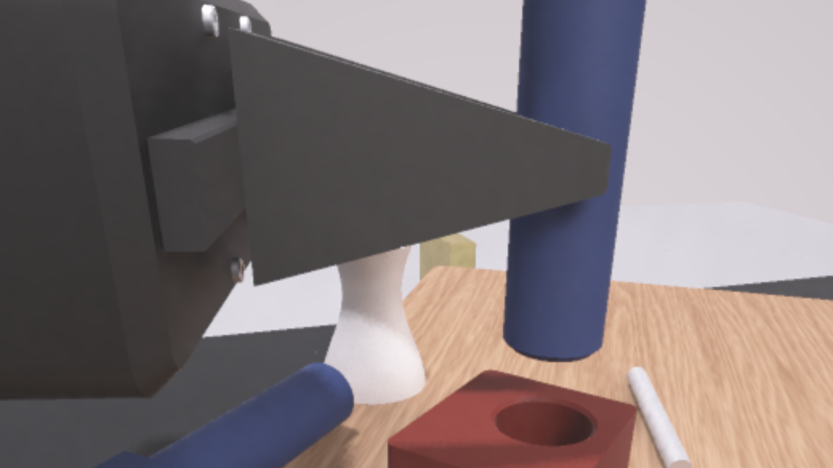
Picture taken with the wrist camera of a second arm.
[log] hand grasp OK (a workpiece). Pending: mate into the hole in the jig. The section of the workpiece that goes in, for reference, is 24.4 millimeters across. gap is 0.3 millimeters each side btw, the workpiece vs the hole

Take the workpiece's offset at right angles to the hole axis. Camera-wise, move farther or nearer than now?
Nearer
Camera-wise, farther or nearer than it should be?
Farther
